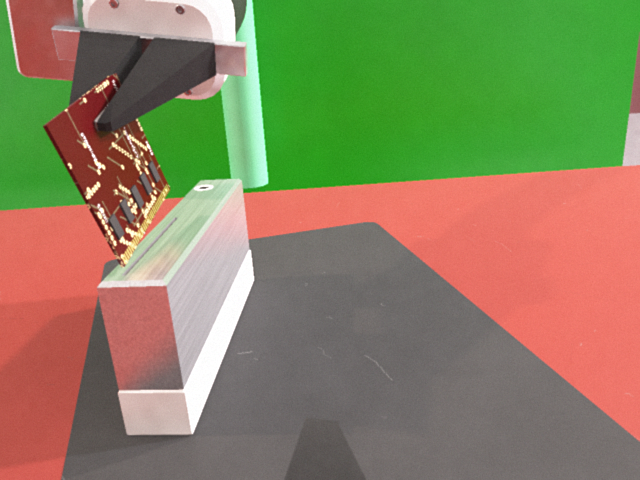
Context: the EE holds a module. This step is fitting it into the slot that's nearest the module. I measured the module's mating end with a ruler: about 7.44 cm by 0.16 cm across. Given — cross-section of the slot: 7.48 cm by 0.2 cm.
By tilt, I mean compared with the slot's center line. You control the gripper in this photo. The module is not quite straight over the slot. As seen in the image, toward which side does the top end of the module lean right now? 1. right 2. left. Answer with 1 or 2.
2
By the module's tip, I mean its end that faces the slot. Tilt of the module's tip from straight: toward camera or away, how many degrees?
Away, 4°
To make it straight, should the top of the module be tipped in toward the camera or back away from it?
It should be tipped 4 degrees back away from the camera.
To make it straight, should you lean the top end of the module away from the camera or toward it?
away
